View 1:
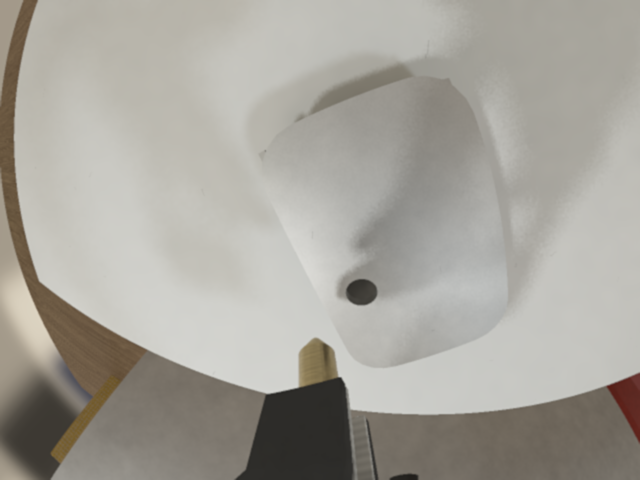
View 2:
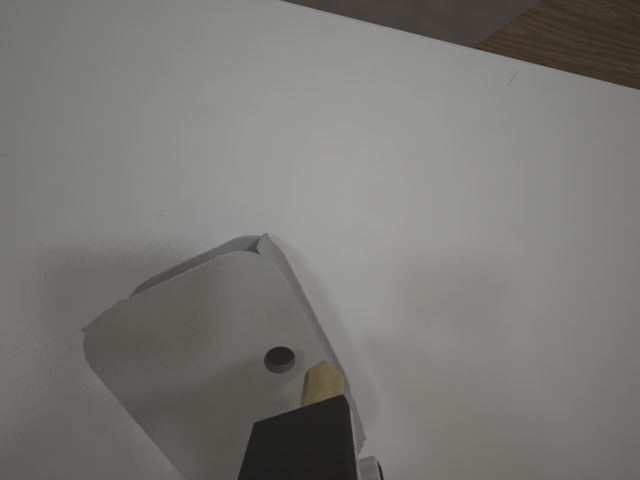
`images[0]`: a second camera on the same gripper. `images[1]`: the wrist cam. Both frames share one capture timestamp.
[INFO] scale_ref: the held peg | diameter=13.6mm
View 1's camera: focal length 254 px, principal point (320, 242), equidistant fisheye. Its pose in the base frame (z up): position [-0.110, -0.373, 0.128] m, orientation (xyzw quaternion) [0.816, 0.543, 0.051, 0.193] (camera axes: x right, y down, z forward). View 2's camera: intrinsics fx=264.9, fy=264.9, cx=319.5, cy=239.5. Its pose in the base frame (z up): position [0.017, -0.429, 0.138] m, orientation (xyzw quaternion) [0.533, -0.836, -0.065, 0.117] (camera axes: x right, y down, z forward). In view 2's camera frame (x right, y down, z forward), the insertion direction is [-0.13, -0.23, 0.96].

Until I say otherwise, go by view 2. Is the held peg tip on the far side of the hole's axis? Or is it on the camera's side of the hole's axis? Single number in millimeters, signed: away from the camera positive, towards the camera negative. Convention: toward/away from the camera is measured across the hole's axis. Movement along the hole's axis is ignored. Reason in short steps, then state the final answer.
View 2: leading end at (325, 364), hole at (279, 360)
View 1: leading end at (315, 340), hole at (361, 292)
Let g be the gap along the axis, d the offset away from view 2's camera, and s the offset to the right in view 2
s ≈ 17.8 mm
In view 2 it looks 2.0 mm out along the axis: 0.61 g + 0.79 d - 0.09 s = 2.0
In view 1 it looks 18.8 mm out along the axis: 0.54 g - 0.84 d - 0.04 s = 18.8
Solving: g = 19.6 mm, d = -10.6 mm
Answer: -10.6
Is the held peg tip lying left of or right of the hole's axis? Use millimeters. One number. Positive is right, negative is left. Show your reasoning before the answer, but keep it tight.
Leading end at (325, 364), hole at (279, 360)
Gap along the axis ≈ 19.5 mm
Pushed straight in, it lands at (318, 334)
Its miss has a component of 40.7 px right
Scale that way ≈ 2.29 px/mm
Offset = 40.7 / 2.29 = 17.8 mm
Answer: 17.8
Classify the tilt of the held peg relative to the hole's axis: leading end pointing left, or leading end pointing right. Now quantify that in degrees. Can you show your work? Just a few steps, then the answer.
Leading end at (325, 364)
10 mm back along its center line: (323, 385)
If it were straight, that would be at (329, 385)
The difference has a component of 5.7 px left
At about 3.02 px/mm, that's 5.7 / 3.02 = 1.9 mm
Its tail end leans asin(1.9 / 10) = 11° that way, so its leading end points right
Answer: 11° right
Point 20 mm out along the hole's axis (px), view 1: (362, 322)
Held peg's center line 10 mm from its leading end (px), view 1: (317, 359)
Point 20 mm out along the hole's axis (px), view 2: (278, 396)
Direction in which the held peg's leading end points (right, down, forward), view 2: [0.06, -0.24, 0.97]
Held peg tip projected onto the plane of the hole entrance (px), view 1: (321, 311)
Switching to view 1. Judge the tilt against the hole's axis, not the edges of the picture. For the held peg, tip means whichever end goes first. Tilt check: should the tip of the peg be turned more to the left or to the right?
right
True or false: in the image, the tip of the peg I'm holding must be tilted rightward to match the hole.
True
